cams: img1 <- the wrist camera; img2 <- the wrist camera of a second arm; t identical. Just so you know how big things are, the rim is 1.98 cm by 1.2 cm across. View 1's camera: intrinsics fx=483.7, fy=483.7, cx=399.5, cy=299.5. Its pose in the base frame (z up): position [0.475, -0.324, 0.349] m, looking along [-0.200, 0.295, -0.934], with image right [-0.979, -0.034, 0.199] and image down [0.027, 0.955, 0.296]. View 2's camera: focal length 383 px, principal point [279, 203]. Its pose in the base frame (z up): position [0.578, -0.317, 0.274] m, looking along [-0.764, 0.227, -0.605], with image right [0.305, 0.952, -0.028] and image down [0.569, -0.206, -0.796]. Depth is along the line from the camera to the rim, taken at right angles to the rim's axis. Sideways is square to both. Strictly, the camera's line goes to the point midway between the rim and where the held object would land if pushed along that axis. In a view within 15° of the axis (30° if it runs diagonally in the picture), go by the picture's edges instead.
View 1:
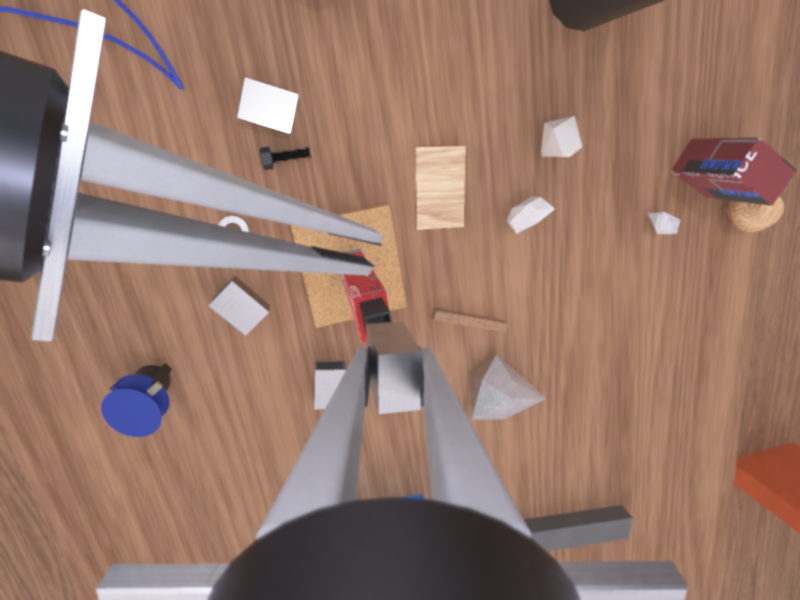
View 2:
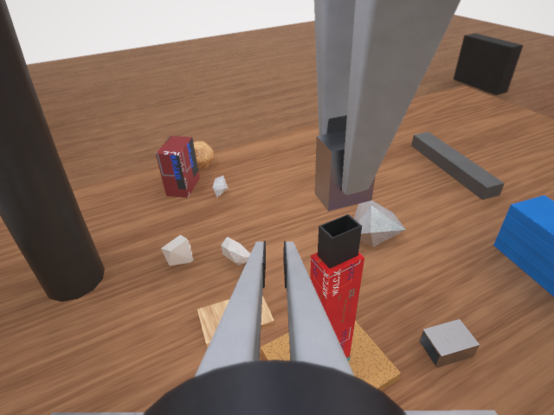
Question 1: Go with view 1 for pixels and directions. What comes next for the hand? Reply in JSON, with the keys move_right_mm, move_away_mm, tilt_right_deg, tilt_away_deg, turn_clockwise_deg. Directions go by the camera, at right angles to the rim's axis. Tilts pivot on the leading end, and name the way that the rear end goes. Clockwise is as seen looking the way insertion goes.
{"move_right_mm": 1.3, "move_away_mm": 1.8, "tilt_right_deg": 0, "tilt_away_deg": 0, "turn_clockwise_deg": -10}
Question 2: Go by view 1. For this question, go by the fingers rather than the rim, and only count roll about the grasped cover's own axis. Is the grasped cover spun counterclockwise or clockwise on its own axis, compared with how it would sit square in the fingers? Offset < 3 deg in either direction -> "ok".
ok
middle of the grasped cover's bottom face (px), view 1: [384, 348]
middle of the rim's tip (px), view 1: [381, 333]
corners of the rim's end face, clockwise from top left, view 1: [364, 316], [390, 311], [397, 349], [372, 355]
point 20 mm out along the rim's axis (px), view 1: [388, 350]
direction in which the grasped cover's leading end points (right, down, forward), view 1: [-0.20, -0.30, 0.93]
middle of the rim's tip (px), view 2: [340, 225]
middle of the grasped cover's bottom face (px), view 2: [342, 197]
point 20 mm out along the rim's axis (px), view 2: [343, 195]
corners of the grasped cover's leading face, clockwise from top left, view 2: [314, 193], [356, 184], [371, 200], [327, 211]
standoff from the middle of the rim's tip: 21 mm
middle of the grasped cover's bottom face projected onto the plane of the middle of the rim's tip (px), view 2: [339, 228]
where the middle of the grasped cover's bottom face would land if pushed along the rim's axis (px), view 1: [377, 331]
